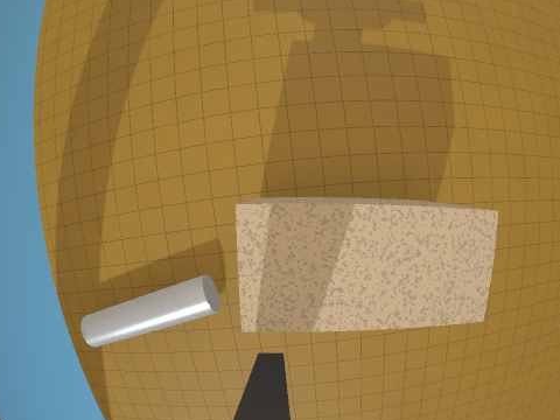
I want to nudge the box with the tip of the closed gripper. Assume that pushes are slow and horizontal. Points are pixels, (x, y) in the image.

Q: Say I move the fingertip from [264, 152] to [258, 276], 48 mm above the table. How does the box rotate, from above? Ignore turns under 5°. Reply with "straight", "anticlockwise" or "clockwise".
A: anticlockwise
